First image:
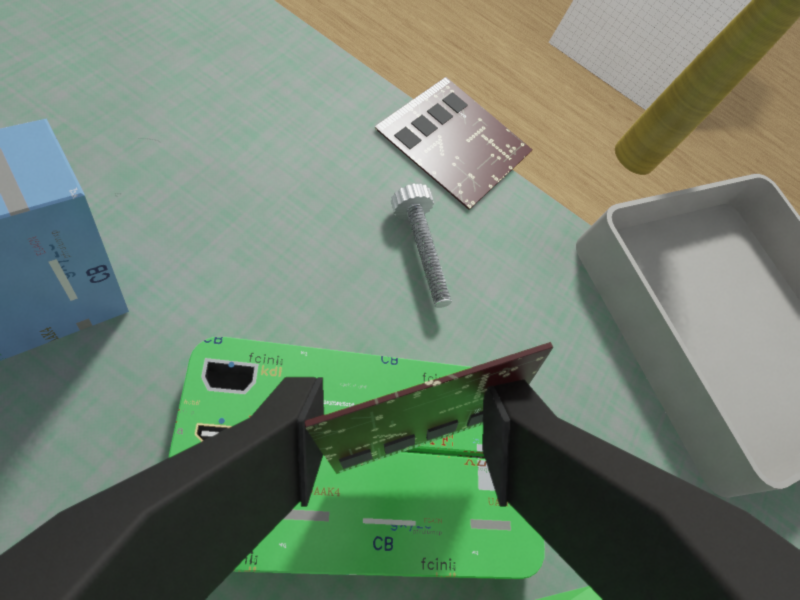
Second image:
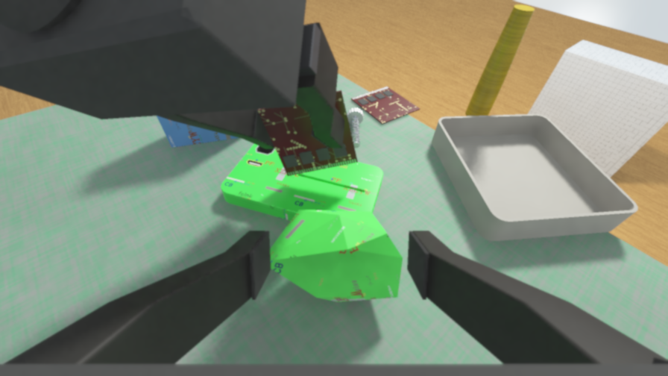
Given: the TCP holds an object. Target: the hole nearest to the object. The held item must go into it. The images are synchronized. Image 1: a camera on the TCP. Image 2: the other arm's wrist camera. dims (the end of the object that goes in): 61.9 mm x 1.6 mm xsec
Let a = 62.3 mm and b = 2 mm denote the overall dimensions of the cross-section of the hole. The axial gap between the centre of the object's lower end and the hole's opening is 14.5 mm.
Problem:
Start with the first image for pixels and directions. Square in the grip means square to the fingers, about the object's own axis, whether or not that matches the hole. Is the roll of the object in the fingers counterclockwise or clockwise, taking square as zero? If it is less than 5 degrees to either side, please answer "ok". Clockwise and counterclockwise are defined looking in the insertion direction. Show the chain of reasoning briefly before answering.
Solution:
Across its leading end, its midline runs from [338, 471] to [504, 414]
Square in the fingers, that would run from [335, 442] to [511, 442]
So it's rolled about 18° counterclockwise
=> counterclockwise
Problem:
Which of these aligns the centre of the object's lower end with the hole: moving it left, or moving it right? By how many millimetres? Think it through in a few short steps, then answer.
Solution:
Leading end at [423, 442], hole at [431, 451]
Gap along the axis ≈ 14.5 mm
Pushed straight in, it lands at [411, 450]
Its miss has a component of 19.6 px left
Scale that way ≈ 2.63 px/mm
Offset = 19.6 / 2.63 = 7.5 mm
=> 7.5 mm right
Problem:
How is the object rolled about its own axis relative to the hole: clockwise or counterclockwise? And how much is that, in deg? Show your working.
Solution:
Across its leading end, its midline runs from [338, 471] to [504, 414]
Matched to the hole, that would run from [335, 440] to [511, 444]
So it's rolled about 20° counterclockwise
=> 20 degrees counterclockwise
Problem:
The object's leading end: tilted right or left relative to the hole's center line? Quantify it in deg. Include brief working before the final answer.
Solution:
Leading end at [423, 442]
50 mm back along its center line: [430, 400]
If it were straight, that would be at [481, 401]
The difference has a component of 48.9 px left
At about 3.63 px/mm, that's 48.9 / 3.63 = 13.5 mm
Its rear end leans asin(13.5 / 50) = 16° that way, so its leading end points right
=> 16 degrees right
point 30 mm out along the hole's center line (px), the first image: [460, 432]
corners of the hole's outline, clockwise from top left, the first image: [349, 441], [507, 455], [508, 460], [349, 447]
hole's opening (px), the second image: [330, 182]
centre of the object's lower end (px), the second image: [322, 169]
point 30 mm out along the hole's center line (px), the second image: [331, 156]
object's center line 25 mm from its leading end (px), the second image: [314, 145]
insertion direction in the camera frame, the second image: [-0.04, 0.67, 0.74]
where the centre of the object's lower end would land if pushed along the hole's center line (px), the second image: [322, 180]
